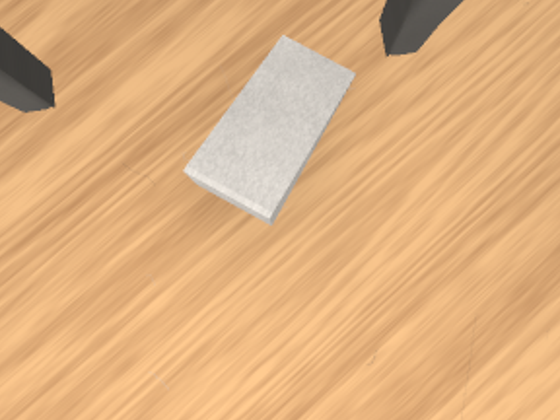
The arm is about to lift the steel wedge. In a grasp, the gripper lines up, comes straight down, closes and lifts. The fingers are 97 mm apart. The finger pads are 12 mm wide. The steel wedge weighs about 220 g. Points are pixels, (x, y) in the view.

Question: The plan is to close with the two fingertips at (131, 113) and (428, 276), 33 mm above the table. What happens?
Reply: The fingers miss it, and close on air.
